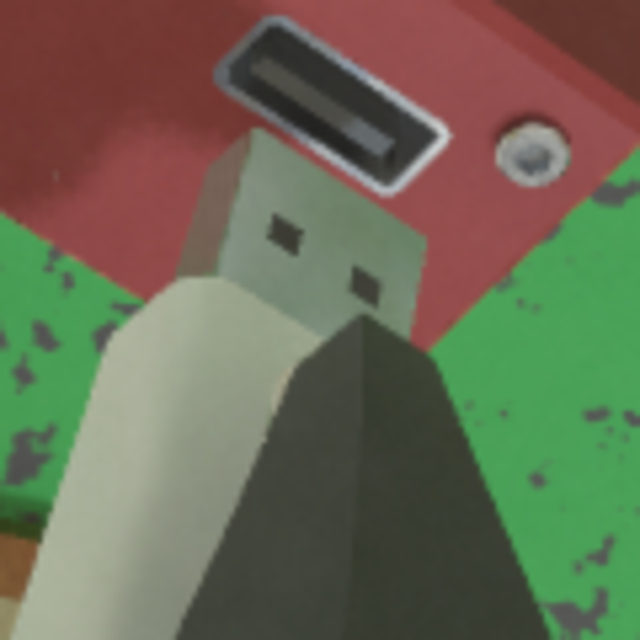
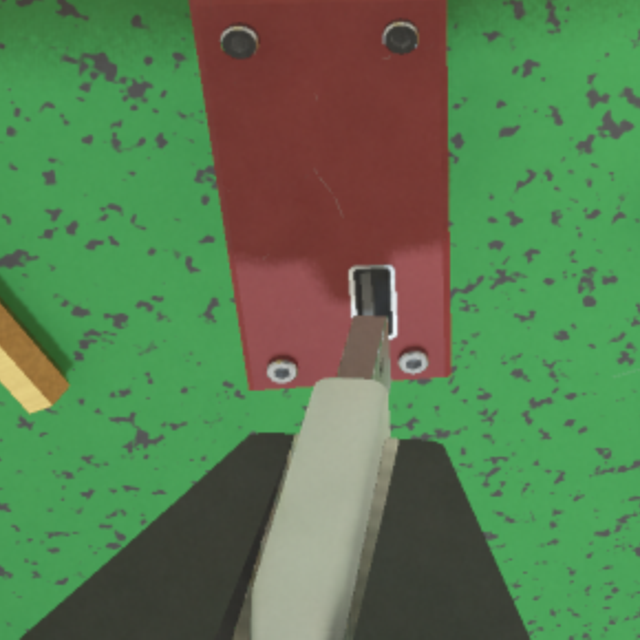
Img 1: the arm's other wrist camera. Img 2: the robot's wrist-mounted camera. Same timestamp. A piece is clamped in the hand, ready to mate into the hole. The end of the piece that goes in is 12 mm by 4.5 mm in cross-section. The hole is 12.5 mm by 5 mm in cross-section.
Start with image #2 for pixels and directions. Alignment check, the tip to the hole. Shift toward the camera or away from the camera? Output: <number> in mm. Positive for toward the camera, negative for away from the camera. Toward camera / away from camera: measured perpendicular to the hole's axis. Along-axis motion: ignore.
-0.2
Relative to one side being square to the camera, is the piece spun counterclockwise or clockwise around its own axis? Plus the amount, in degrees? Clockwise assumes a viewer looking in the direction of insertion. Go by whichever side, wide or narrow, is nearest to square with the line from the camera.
counterclockwise, 13 degrees
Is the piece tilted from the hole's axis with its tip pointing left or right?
right
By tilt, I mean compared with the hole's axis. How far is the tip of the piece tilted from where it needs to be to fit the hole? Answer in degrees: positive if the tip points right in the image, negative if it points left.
+9°
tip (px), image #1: [318, 202]
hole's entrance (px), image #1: [332, 105]
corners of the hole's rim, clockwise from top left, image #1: [273, 19], [443, 134], [388, 189], [219, 76]
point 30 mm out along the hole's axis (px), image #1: [280, 509]
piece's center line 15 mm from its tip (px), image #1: [263, 432]
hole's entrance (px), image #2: [373, 303]
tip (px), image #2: [372, 348]
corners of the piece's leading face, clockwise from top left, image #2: [353, 313], [388, 315], [391, 382], [358, 381]
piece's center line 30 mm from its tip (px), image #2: [320, 565]
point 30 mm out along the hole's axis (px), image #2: [366, 491]
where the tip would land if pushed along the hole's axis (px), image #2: [374, 302]
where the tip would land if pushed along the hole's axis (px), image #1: [331, 102]
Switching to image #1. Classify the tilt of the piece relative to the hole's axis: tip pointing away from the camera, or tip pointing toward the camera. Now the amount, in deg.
toward, 7 degrees
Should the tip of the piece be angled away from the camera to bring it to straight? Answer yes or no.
yes
